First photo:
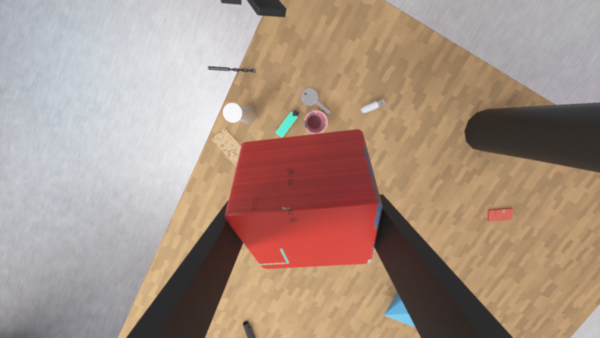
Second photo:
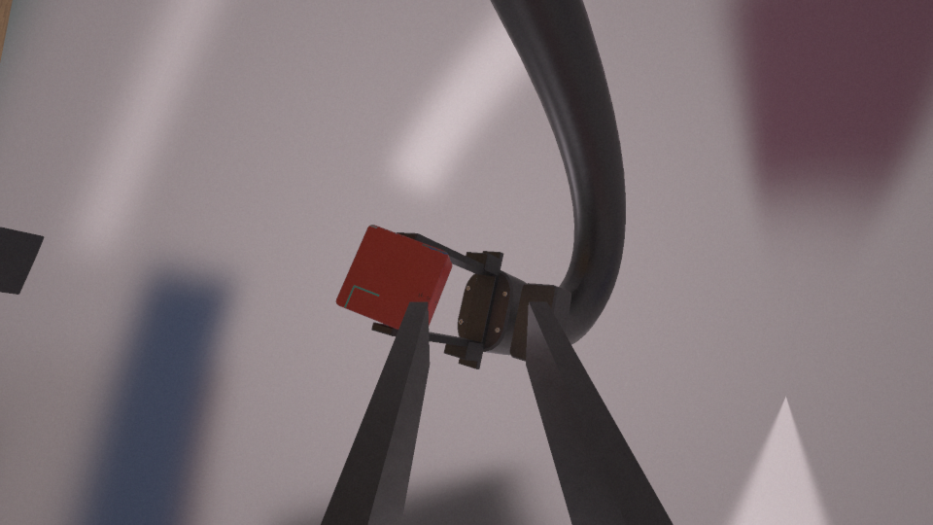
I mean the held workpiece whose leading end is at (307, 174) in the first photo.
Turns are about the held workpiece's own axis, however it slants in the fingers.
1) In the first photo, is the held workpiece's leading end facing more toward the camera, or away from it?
Away
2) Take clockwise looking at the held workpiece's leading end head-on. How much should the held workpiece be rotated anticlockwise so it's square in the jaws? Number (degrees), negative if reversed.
8
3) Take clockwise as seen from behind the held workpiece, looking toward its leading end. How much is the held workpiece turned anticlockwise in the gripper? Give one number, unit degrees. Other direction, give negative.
8
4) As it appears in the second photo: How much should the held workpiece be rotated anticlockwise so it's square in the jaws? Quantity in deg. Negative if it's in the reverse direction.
8
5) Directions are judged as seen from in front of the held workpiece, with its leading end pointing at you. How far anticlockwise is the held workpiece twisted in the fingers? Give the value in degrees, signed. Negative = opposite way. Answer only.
-8
